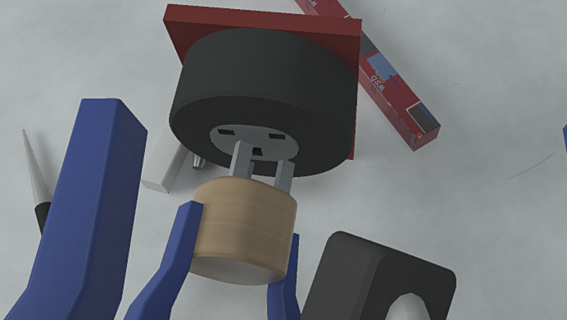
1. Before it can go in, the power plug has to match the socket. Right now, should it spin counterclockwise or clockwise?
counterclockwise
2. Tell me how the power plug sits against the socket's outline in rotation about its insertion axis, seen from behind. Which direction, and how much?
Clockwise, 39.5 degrees
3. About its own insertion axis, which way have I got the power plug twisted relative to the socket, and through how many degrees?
Clockwise, through 39.5 degrees.
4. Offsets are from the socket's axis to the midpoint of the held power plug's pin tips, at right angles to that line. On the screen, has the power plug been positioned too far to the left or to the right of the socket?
It has been positioned too far to the right.
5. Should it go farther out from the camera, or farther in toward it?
Farther in toward the camera, 4.4 mm.
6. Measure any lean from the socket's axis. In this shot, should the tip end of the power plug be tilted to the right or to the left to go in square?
It should be tilted to the left.
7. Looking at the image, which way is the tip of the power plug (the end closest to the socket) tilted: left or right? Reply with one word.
right
